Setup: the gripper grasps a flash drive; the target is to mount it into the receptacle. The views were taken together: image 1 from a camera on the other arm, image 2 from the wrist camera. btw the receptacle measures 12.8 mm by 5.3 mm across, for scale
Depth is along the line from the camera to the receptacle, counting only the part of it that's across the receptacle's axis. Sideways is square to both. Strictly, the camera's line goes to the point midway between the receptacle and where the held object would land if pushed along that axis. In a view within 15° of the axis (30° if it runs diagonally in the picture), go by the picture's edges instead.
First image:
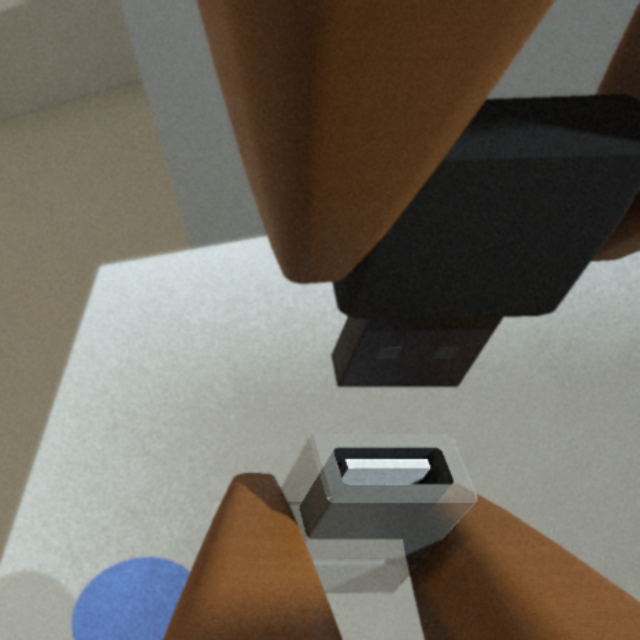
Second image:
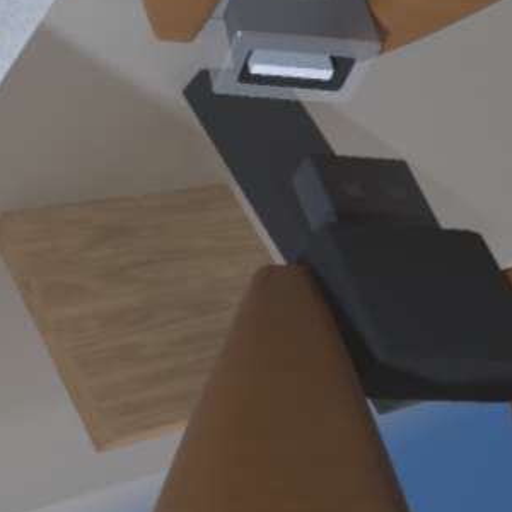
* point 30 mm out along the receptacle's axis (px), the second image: (349, 269)
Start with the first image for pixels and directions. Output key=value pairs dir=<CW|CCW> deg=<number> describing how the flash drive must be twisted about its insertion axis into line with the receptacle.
dir=CCW deg=4.4
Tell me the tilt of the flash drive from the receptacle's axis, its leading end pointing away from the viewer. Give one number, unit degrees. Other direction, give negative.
+6.4
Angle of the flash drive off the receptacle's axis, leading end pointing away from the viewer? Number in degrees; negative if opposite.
+6.4
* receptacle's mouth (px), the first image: (393, 465)
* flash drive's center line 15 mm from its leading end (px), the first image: (449, 265)
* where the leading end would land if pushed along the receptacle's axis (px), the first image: (346, 445)
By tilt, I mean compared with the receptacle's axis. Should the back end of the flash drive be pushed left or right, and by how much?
Right, 2.4°
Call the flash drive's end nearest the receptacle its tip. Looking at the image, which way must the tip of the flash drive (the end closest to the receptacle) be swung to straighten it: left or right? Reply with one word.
left
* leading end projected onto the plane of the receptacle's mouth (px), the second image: (325, 92)
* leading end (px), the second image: (347, 169)
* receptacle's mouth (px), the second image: (295, 70)
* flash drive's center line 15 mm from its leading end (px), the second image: (395, 269)
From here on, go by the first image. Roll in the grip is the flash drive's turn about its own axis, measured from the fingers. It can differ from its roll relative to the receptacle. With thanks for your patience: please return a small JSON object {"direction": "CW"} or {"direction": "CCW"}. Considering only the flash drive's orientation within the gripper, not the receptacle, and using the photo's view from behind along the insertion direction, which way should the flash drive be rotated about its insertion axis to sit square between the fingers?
{"direction": "CCW"}
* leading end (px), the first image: (393, 371)
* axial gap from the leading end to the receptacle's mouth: 12.8 mm
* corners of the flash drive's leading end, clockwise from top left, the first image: (329, 354), (449, 353), (458, 388), (336, 388)
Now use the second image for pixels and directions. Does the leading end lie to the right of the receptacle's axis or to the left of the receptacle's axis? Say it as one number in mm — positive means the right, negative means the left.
+2.5
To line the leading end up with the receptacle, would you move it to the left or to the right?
left
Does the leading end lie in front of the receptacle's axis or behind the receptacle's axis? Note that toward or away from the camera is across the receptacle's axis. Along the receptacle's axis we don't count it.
behind
